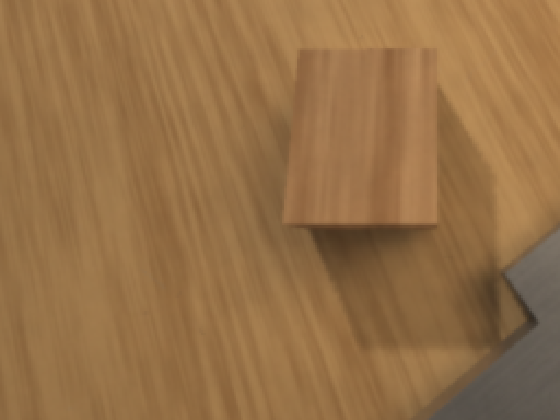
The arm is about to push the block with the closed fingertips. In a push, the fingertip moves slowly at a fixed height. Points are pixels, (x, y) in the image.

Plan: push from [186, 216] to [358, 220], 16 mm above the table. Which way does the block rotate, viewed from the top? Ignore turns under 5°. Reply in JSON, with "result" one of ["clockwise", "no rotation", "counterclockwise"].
{"result": "counterclockwise"}
